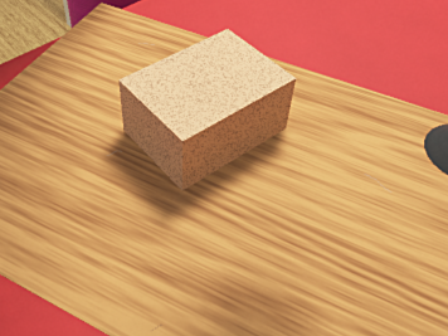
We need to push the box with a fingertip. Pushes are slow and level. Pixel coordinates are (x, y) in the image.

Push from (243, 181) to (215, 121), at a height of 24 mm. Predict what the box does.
It slides along with almost no turn.
